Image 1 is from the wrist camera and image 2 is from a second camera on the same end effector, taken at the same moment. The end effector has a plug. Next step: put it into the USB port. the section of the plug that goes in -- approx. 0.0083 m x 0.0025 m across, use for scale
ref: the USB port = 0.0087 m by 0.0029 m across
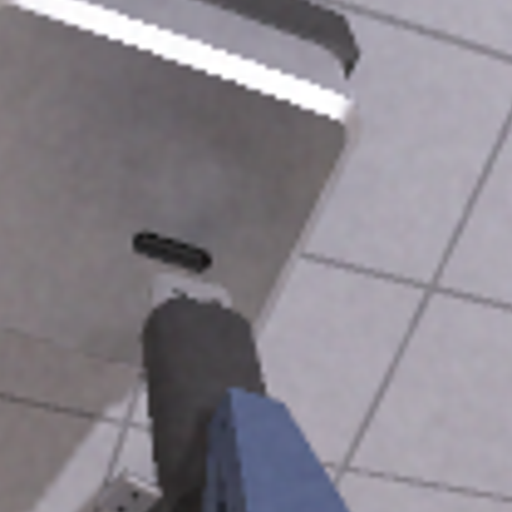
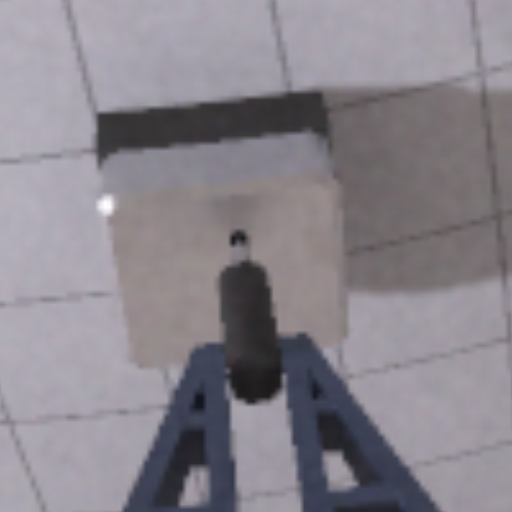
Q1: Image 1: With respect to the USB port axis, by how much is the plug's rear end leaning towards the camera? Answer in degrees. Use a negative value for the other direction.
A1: -2

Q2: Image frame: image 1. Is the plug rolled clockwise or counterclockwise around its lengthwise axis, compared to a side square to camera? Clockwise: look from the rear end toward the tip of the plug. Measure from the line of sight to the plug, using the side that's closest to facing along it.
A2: Clockwise
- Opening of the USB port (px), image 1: (172, 252)
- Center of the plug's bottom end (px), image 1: (189, 288)
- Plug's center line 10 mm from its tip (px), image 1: (199, 351)
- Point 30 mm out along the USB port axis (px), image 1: (176, 447)
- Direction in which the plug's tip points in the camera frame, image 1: [-0.14, -0.57, 0.81]
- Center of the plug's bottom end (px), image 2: (241, 263)
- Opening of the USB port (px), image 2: (240, 251)
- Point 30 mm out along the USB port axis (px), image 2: (253, 369)
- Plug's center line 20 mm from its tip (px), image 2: (250, 334)
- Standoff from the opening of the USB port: 6 mm
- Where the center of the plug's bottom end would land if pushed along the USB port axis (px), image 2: (238, 242)
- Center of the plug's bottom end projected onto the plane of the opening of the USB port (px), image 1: (188, 256)

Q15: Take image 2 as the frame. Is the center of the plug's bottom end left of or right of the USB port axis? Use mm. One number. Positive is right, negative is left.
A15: 0
